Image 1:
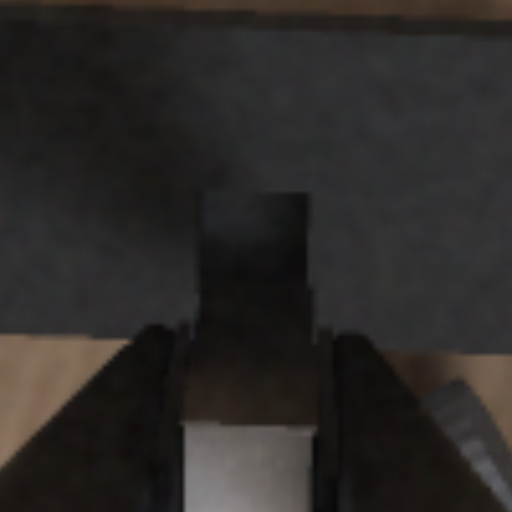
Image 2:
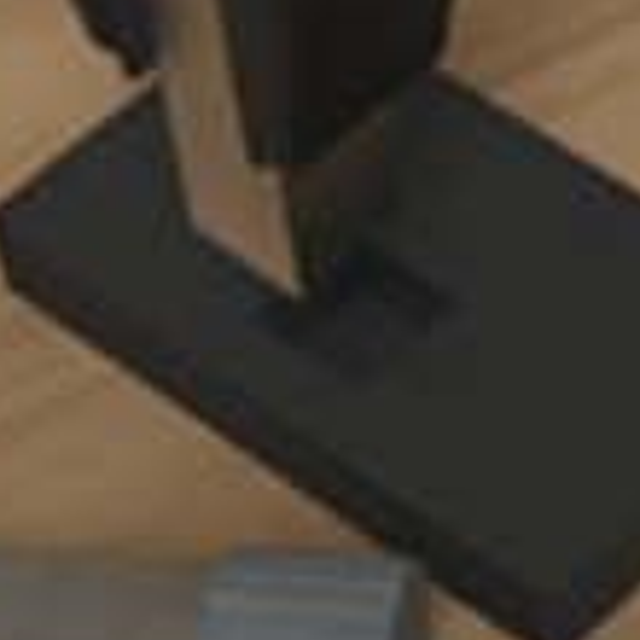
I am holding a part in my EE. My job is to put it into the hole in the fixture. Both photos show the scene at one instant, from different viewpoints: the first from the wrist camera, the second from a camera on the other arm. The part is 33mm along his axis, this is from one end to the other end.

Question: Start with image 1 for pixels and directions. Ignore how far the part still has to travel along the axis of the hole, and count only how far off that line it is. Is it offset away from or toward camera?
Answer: Away
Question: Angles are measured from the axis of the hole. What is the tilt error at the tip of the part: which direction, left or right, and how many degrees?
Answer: Left, 2°
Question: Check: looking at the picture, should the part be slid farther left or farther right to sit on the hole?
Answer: Farther left
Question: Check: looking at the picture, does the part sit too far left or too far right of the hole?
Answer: Too far right
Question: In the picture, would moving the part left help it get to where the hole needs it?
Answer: Yes
